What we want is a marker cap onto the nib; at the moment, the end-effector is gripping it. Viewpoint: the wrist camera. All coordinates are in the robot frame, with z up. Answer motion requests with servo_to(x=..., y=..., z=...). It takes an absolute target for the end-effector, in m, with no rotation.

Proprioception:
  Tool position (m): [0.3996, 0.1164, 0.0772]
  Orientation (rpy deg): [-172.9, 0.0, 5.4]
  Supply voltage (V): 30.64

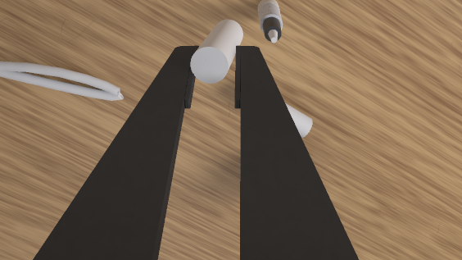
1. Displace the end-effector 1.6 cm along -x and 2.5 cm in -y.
servo_to(x=0.3836, y=0.0914, z=0.0772)
